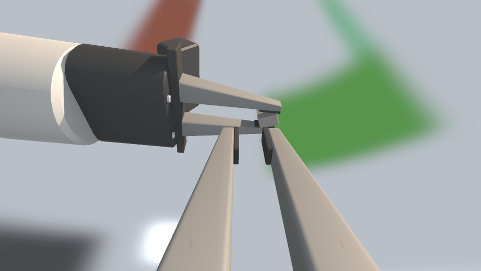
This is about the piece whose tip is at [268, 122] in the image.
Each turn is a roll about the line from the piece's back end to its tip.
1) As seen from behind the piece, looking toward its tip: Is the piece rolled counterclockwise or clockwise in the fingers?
Clockwise
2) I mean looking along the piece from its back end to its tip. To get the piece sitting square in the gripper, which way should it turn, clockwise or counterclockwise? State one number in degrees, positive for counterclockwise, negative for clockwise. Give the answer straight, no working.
+24
